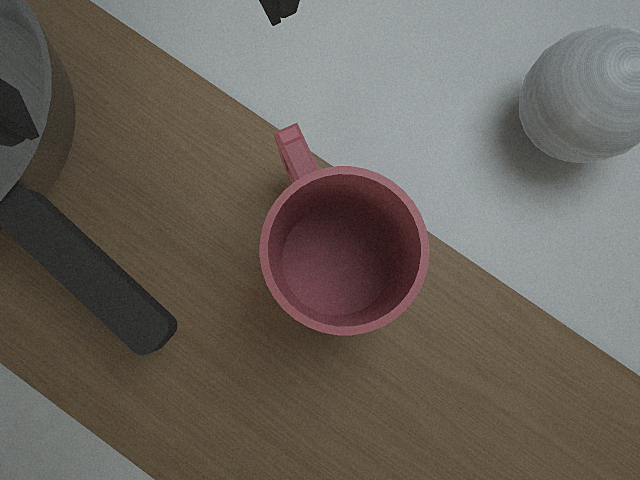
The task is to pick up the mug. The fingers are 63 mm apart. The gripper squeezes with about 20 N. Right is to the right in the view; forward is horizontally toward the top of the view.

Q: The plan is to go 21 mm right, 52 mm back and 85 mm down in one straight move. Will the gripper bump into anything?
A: No
